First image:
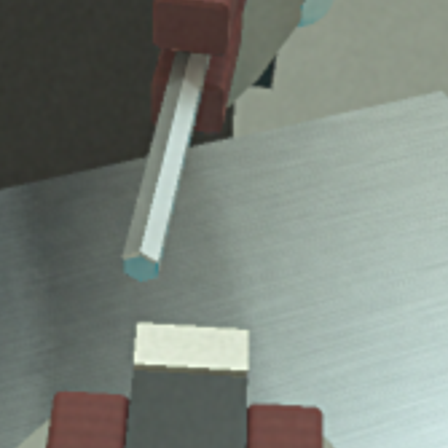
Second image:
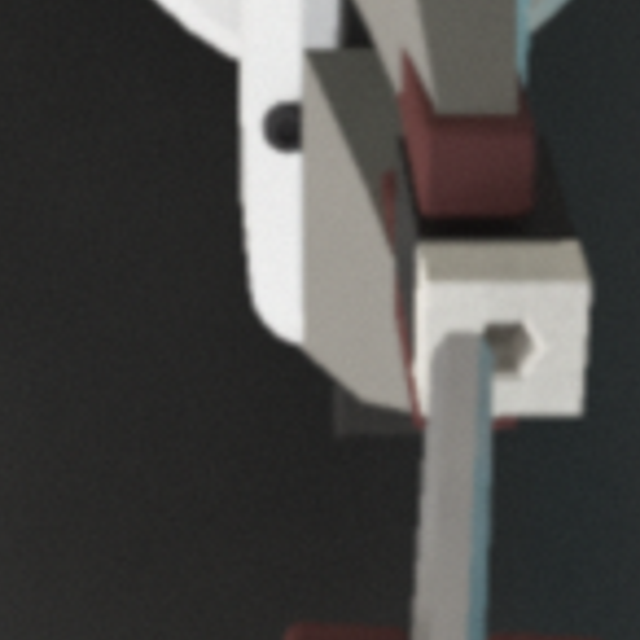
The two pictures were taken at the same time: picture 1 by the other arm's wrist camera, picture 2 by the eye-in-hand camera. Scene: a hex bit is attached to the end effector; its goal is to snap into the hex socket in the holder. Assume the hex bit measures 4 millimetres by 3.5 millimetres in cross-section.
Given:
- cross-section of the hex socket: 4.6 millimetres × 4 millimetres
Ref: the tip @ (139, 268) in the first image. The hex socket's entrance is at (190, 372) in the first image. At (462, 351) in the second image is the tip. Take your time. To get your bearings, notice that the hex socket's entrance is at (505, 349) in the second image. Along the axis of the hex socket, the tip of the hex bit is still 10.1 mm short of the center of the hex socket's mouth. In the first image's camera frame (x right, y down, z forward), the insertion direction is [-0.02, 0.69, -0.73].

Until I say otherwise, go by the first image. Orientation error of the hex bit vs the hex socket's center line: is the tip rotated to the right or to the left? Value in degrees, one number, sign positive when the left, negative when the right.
6
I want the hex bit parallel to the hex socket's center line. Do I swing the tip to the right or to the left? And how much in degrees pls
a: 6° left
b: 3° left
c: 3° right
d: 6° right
d
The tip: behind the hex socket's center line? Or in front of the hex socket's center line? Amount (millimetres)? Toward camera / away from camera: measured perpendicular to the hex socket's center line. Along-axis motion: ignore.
in front, 4.1 mm
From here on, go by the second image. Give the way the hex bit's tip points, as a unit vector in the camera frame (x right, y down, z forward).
[0.00, -0.67, 0.74]
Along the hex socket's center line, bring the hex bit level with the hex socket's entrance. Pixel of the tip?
(446, 277)
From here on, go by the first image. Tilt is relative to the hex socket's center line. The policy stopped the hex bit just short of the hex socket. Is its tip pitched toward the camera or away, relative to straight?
Its tip is pitched away from the camera.
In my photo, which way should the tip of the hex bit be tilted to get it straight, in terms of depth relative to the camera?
Toward the camera
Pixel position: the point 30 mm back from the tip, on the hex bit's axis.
(187, 78)
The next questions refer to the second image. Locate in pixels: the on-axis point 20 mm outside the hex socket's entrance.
(543, 506)
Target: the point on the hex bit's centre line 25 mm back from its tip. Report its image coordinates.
(450, 605)
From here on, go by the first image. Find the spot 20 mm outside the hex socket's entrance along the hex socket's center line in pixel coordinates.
(198, 247)
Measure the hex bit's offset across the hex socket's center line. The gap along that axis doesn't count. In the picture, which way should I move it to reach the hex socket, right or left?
right
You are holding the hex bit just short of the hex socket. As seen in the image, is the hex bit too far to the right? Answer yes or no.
No
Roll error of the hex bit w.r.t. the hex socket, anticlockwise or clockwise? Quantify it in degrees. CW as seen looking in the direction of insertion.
0°
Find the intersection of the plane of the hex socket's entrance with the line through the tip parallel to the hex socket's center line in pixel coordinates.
(132, 333)
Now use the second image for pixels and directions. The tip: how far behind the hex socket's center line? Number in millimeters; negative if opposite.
-6.4
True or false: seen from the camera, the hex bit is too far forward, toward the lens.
True
